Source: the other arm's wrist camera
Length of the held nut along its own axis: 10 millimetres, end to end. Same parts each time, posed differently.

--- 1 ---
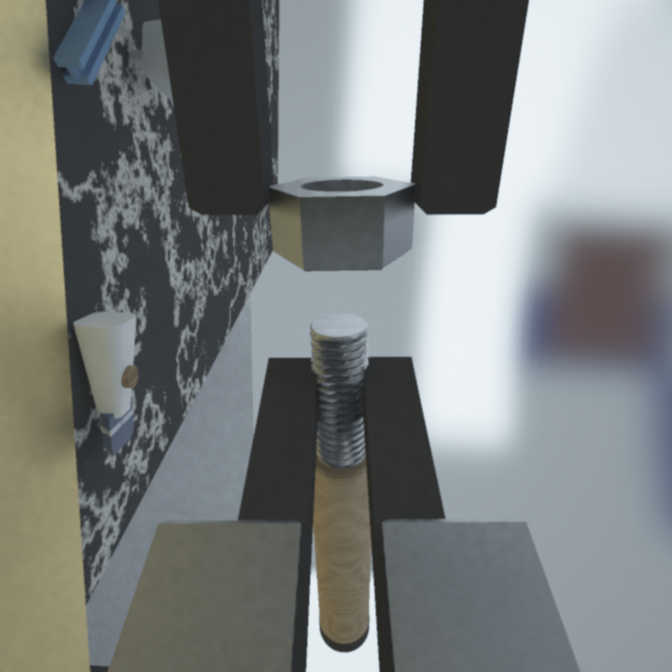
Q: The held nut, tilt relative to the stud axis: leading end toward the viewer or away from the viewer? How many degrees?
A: 0°
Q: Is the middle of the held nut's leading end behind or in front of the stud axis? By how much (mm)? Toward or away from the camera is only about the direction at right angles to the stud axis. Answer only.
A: 10 mm in front
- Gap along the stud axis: 17 mm

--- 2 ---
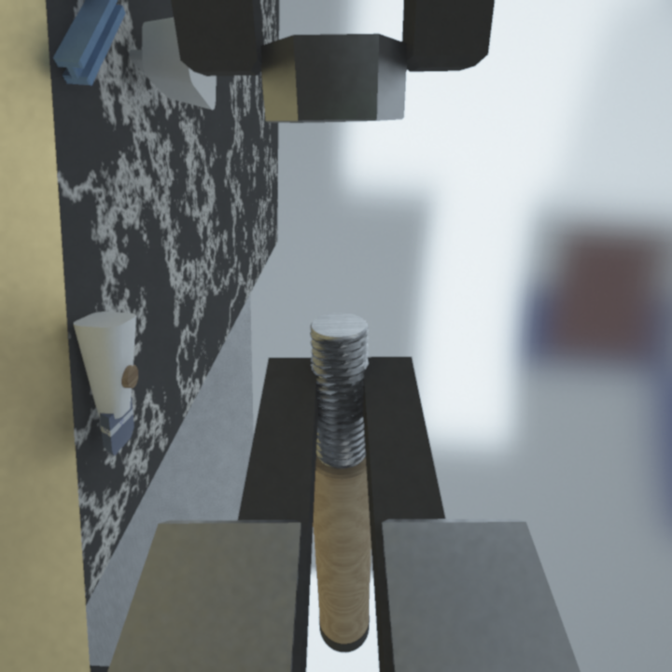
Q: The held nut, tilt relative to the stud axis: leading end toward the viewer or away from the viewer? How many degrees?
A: 0°
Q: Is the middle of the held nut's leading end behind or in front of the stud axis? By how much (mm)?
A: 0 mm
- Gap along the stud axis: 36 mm

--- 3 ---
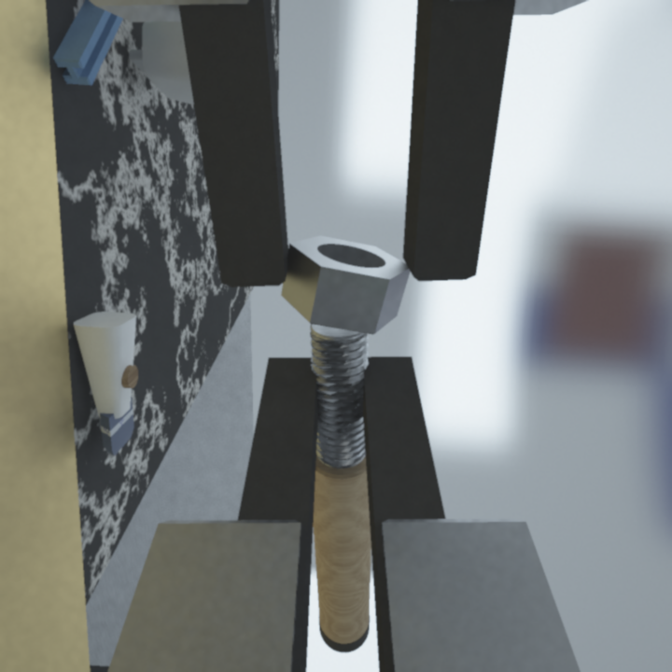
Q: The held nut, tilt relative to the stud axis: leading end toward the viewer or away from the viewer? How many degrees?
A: 1° toward
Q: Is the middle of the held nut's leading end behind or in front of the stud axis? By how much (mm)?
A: 3 mm in front
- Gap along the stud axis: 5 mm

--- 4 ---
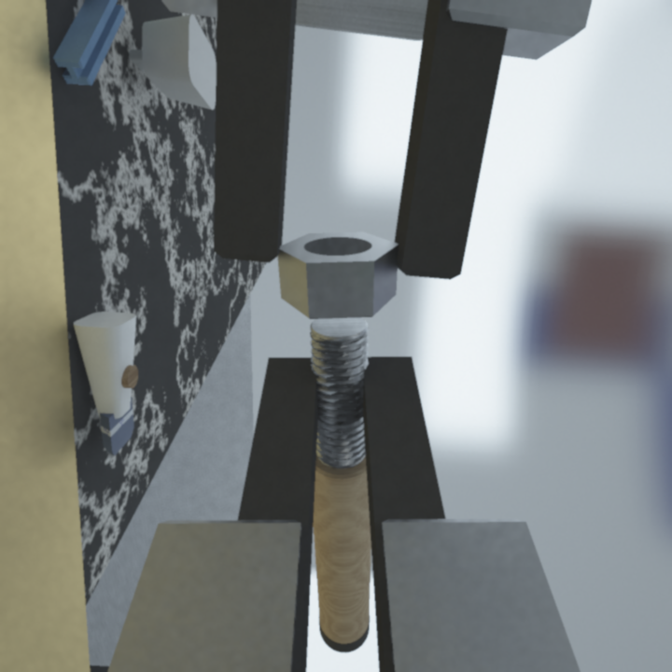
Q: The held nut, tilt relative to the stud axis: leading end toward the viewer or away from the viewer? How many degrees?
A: 0°
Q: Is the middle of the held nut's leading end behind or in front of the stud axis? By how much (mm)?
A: 0 mm
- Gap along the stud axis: 6 mm

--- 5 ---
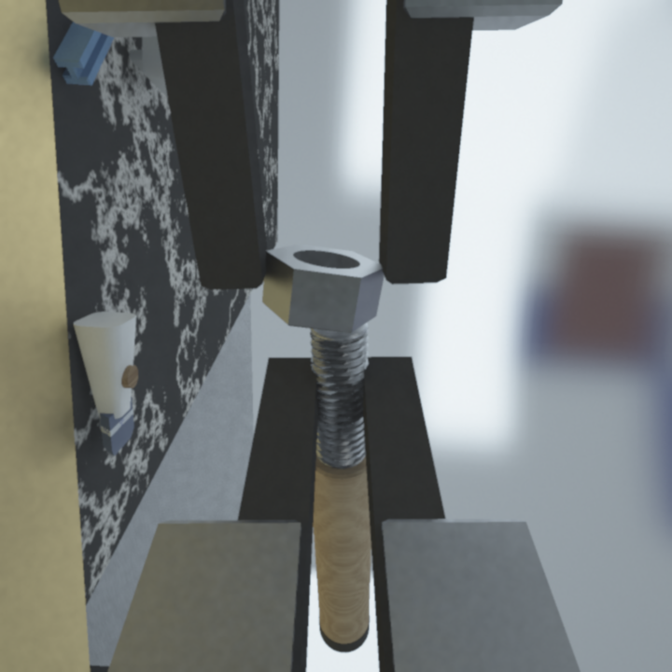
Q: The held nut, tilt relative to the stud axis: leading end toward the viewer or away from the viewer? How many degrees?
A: 4° toward
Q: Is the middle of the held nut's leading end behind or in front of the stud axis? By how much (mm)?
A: 1 mm in front
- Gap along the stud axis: 4 mm

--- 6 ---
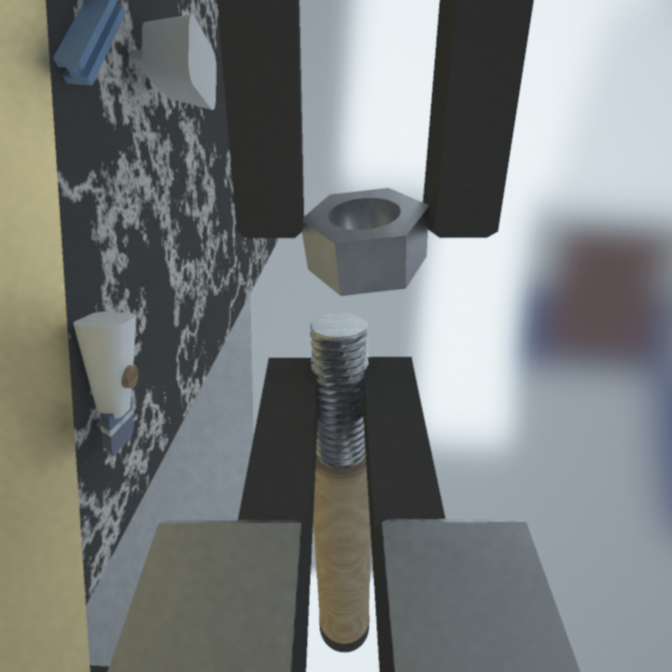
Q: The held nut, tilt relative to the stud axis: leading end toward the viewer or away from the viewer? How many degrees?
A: 13° away
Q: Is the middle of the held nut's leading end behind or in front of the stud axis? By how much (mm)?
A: 0 mm
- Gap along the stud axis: 12 mm

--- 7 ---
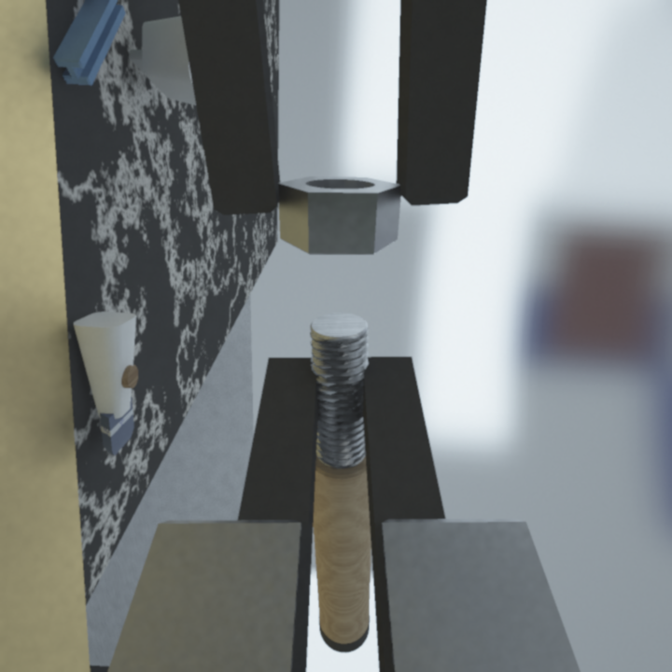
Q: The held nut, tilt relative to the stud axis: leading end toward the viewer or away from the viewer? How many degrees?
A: 0°
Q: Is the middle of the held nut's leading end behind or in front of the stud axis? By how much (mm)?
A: 4 mm behind
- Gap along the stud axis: 16 mm

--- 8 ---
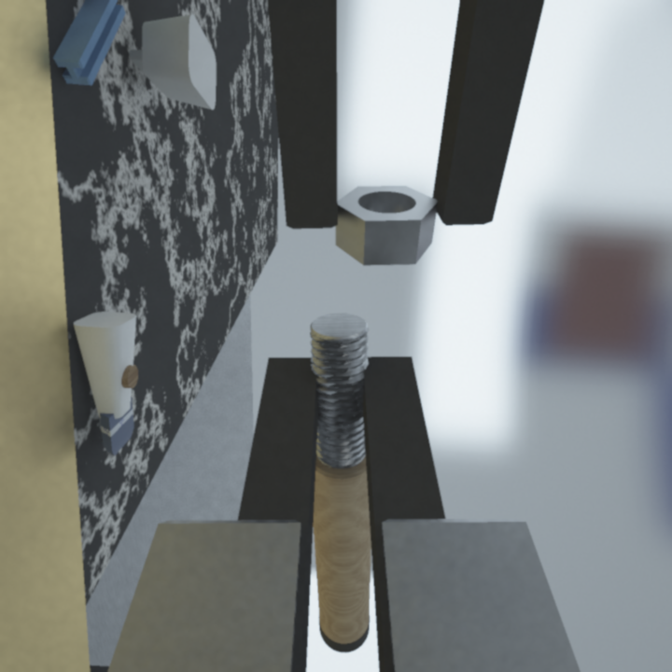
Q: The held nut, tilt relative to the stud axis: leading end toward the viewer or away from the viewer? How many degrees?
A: 11° away
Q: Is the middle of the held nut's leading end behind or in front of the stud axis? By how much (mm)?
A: 21 mm behind
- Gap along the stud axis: 10 mm
